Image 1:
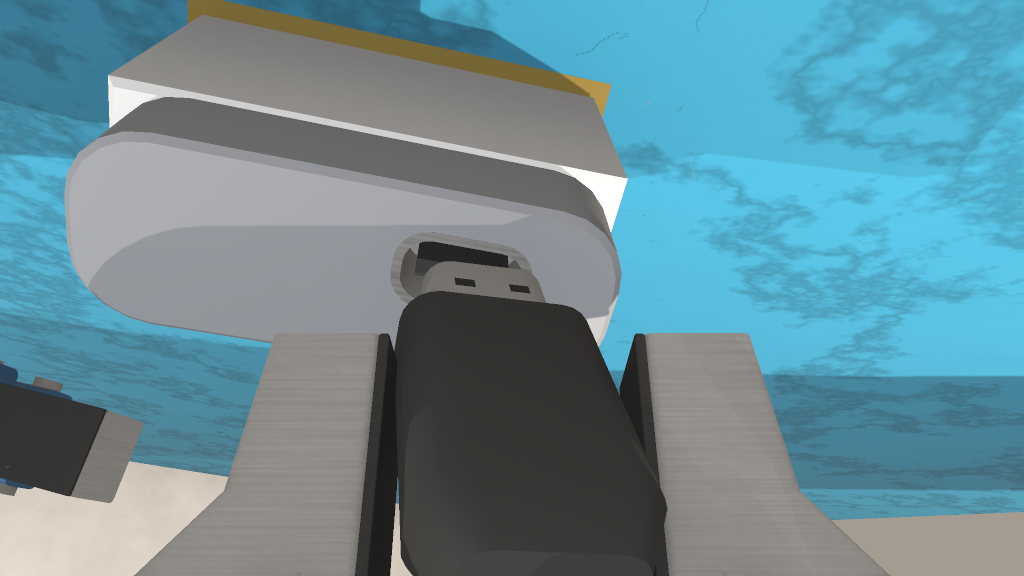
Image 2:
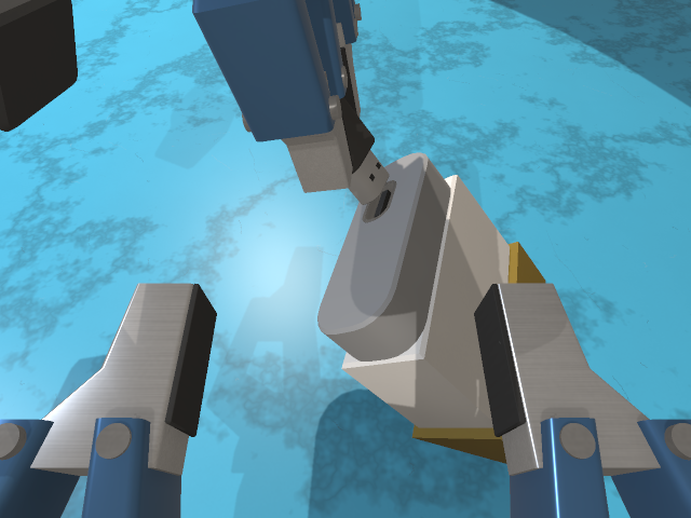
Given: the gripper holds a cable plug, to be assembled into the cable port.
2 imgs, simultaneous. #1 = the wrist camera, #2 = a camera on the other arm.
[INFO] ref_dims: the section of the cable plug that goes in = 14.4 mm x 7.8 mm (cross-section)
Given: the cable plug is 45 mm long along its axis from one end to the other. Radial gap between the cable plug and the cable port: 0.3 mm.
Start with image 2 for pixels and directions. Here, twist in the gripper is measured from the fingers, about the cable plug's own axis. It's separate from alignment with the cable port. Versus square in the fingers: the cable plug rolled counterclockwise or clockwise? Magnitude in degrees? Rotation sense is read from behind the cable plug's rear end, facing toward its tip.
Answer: Clockwise, 12 deg

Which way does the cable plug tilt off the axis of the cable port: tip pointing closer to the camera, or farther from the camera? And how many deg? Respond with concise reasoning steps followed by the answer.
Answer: Tip at (375, 189)
10 mm back along its center line: (355, 164)
If it were straight, that would be at (355, 166)
The difference has a component of 1.3 px farther from the camera
At about 1.19 px/mm, that's 1.3 / 1.19 = 1.1 mm
Its rear end leans asin(1.1 / 10) = 6° that way, so its tip points closer to the camera
Final answer: Closer, 6 deg

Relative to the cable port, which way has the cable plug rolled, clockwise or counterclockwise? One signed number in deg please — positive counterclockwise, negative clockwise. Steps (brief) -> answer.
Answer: Across its tip, its midline runs from (366, 194) to (385, 184)
Matched to the cable port, that would run from (366, 194) to (385, 184)
So it's rolled about 0°
Final answer: 0

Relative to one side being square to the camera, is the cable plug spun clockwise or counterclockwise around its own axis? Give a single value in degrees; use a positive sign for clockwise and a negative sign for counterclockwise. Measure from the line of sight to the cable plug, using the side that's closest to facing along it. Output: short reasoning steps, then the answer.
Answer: Across its tip, its midline runs from (366, 194) to (385, 184)
Square to the camera, that would run from (365, 197) to (385, 181)
So it's rolled about 35° clockwise
Final answer: 35

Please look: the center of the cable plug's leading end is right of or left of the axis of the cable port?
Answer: Right

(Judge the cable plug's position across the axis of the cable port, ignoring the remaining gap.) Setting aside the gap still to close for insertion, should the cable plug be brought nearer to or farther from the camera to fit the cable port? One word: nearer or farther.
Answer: nearer
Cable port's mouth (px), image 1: (461, 277)
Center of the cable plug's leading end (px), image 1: (480, 293)
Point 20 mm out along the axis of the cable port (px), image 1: (457, 373)
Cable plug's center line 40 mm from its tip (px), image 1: (539, 547)
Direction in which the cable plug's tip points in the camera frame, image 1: [-0.15, -0.49, 0.86]
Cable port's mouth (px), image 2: (379, 201)
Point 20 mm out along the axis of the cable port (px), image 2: (337, 153)
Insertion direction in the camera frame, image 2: [0.63, 0.61, 0.48]
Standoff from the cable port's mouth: 2.9 mm
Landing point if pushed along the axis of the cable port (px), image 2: (381, 195)
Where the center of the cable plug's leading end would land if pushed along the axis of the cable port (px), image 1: (480, 281)

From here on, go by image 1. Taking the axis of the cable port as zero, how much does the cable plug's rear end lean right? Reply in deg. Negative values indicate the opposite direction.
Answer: 7

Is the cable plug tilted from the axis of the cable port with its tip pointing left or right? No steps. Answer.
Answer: Left
